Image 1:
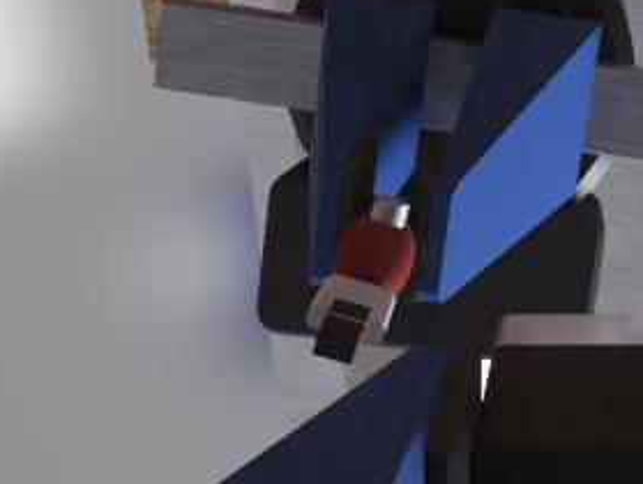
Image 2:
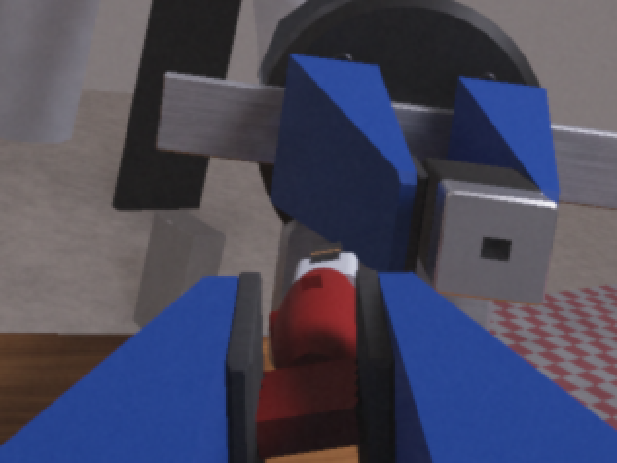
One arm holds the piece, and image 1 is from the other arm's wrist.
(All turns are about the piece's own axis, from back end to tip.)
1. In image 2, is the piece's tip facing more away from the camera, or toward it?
Away

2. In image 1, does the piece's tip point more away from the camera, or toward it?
Toward

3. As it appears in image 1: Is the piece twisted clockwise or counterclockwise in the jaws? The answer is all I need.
Clockwise

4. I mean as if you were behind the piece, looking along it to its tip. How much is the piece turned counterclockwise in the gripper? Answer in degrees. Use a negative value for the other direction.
8
